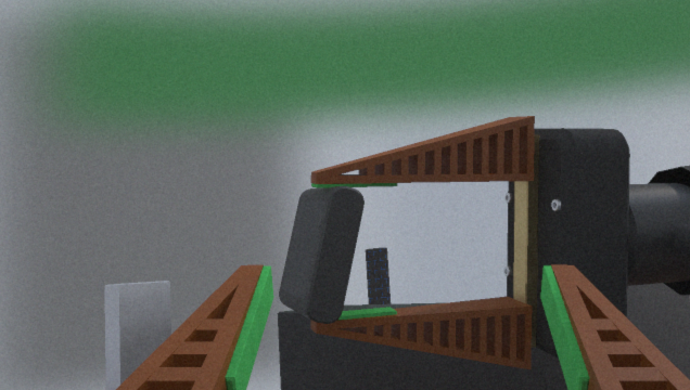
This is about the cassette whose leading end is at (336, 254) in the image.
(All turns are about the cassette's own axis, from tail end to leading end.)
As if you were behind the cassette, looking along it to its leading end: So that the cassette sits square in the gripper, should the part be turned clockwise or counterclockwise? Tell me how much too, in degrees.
13.7° clockwise

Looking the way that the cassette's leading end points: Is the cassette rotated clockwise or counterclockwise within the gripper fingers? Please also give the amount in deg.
13.7° counterclockwise
